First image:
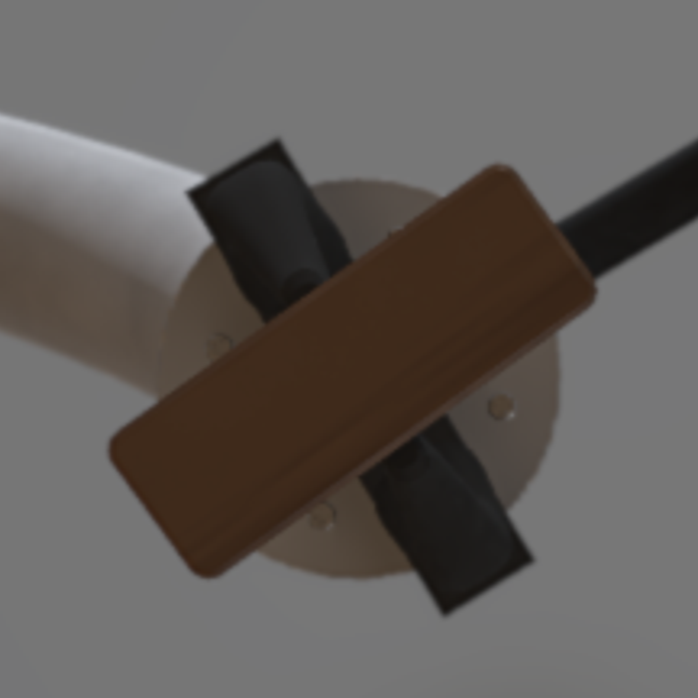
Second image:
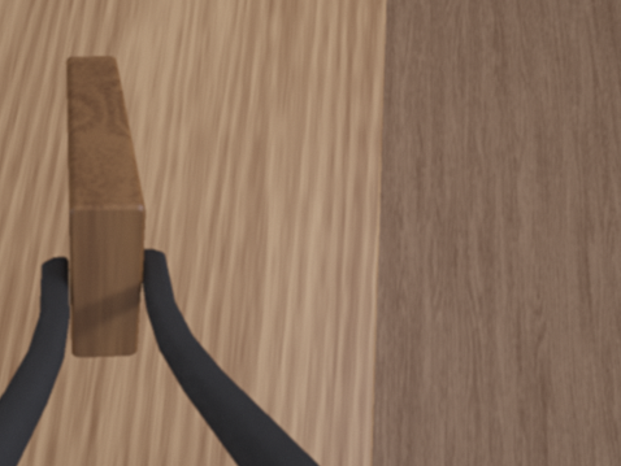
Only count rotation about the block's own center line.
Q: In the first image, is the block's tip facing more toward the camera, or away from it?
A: Toward

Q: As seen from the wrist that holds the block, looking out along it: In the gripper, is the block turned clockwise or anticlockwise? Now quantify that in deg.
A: 4.7 degrees clockwise
